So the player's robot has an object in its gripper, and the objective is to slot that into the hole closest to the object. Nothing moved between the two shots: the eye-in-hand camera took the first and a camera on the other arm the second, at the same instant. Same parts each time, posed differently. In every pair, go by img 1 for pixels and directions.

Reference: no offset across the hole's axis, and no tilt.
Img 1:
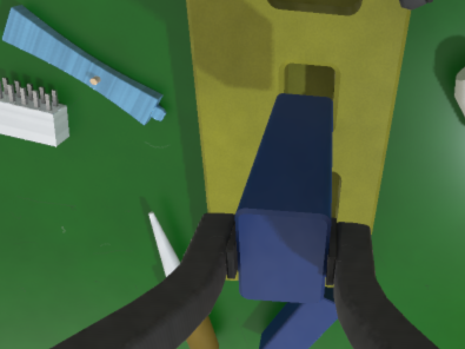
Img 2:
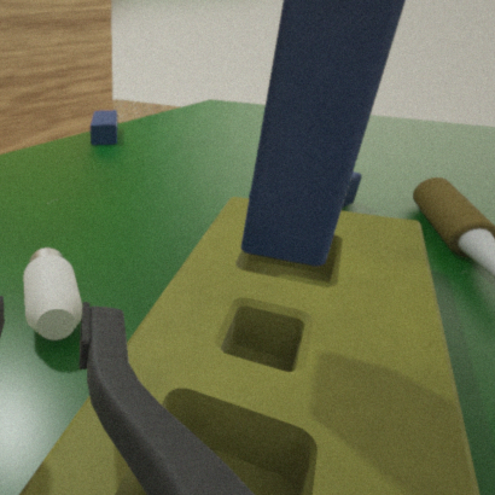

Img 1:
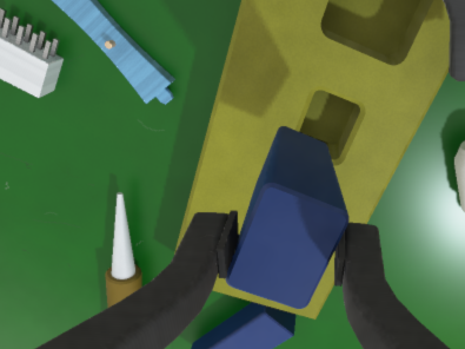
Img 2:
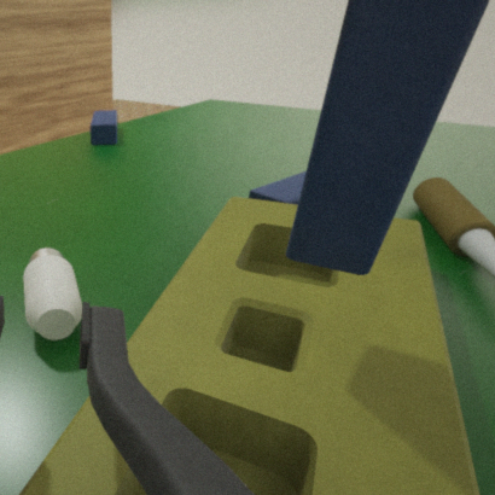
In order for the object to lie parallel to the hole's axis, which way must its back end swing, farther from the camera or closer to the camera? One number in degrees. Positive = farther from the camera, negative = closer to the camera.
11
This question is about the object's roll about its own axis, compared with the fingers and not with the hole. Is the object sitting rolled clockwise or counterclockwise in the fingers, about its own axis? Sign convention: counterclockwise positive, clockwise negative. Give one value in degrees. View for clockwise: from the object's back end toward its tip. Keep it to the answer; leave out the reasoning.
-19
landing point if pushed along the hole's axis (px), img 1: [296, 137]
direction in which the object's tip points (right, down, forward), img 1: [-0.08, -0.35, 0.93]

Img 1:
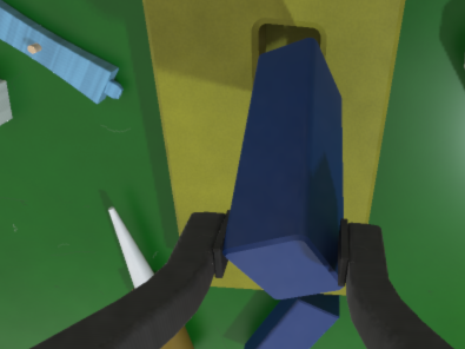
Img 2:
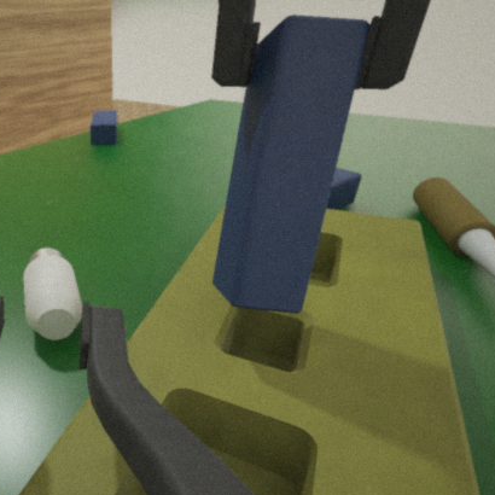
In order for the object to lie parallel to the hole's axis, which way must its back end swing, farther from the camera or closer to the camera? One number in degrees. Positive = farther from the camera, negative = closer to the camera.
-18
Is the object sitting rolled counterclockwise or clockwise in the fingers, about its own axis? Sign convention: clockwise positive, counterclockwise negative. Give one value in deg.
-25
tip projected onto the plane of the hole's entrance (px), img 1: [304, 68]
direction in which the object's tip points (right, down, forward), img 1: [0.00, -0.80, 0.60]

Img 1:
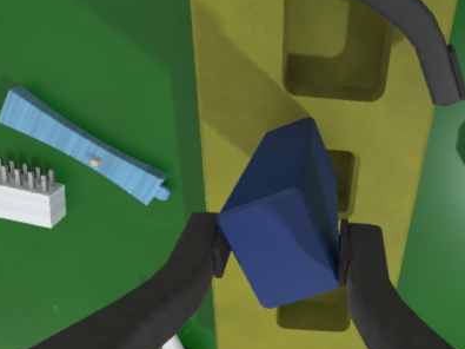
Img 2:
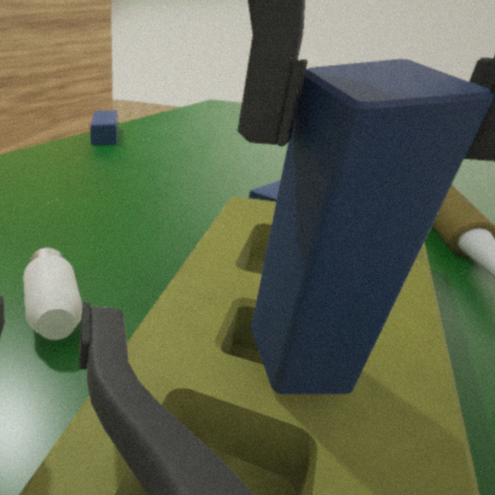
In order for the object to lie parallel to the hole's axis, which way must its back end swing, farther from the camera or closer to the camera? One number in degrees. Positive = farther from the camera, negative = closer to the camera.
6
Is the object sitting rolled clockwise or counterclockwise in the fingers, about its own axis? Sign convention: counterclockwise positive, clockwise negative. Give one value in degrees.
25
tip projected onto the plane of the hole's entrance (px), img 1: [301, 153]
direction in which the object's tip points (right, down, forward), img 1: [-0.01, -0.40, 0.91]

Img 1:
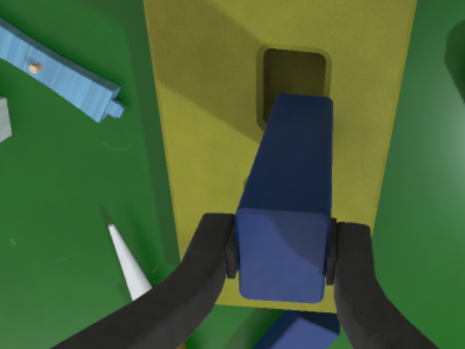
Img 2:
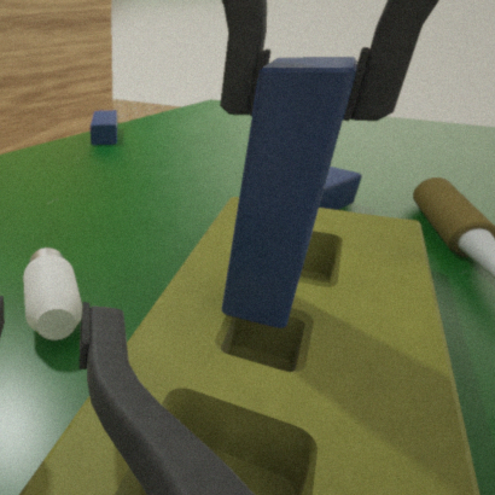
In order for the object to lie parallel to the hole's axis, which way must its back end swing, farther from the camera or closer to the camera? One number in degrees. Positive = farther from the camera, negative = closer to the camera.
0
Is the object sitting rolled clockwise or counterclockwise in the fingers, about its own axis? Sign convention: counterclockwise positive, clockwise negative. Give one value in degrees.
0
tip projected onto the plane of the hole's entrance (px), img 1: [303, 127]
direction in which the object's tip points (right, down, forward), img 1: [0.01, -0.56, 0.83]

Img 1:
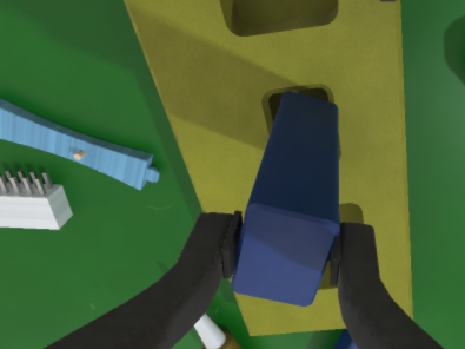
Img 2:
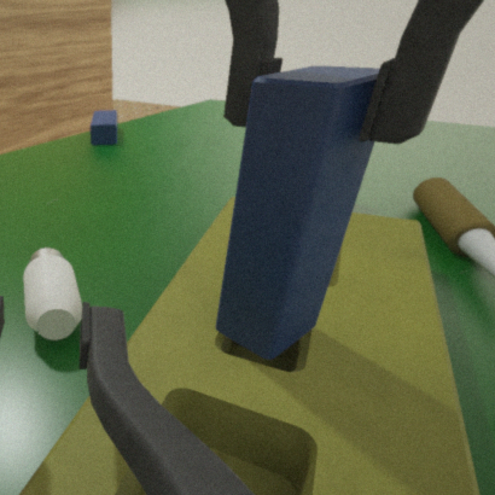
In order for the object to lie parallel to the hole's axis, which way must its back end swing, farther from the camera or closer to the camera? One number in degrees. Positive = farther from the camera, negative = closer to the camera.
0
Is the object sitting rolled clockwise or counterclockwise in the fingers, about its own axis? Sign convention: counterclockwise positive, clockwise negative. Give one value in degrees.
-11
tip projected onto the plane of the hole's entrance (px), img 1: [303, 129]
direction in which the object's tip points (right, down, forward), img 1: [0.01, -0.56, 0.83]
